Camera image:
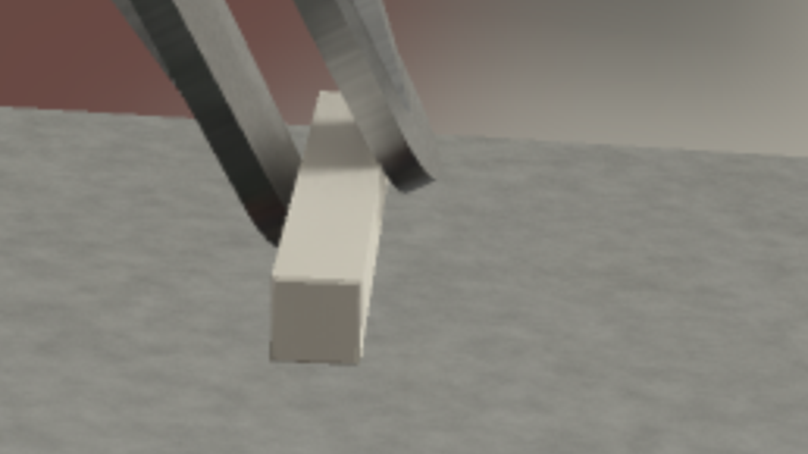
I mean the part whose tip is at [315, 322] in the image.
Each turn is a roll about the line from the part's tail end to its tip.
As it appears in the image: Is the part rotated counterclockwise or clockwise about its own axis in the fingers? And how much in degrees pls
clockwise, 28 deg
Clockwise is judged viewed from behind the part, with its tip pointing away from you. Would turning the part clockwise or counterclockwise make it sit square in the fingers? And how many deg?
clockwise, 28 deg
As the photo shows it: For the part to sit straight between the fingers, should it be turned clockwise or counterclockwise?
counterclockwise
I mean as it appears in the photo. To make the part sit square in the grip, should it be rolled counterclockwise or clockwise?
counterclockwise
